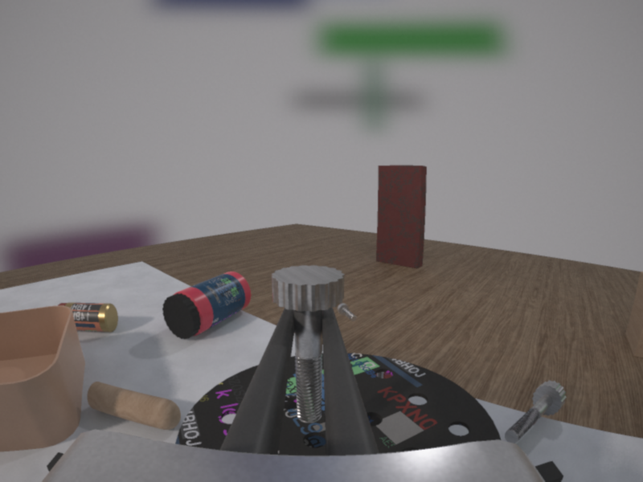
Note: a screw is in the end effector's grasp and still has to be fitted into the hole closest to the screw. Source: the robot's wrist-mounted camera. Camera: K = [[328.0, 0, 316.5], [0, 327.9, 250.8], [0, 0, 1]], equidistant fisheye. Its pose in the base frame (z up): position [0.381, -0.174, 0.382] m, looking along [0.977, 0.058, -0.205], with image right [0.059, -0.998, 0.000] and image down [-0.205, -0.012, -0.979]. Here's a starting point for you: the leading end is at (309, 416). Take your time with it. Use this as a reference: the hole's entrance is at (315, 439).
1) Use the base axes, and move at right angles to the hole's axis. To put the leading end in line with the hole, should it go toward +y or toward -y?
-y
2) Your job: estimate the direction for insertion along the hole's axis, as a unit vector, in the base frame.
[0.00, 0.00, -1.00]
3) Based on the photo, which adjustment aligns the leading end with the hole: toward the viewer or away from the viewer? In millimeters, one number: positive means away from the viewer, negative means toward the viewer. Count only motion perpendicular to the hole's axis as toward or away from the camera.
+5.5
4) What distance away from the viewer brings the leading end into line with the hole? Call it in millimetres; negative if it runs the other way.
+5.5
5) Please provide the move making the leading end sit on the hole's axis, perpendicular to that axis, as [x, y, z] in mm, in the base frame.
[5.7, -2.3, 0.0]
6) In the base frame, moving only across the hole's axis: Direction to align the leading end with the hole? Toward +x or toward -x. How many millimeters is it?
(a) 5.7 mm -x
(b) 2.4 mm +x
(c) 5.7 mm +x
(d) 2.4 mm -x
c
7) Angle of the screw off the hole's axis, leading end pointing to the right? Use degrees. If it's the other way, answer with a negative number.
0.0
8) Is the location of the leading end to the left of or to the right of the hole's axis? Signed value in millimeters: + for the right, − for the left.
-2.7
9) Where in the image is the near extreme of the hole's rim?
(315, 447)
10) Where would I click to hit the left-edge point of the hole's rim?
(303, 439)
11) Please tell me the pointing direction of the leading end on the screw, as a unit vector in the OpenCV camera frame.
[0.00, 0.98, 0.20]
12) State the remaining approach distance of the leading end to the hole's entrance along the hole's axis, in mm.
22.2 mm
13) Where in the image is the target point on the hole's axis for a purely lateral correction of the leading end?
(314, 409)
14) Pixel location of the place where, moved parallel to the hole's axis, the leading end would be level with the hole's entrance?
(310, 446)
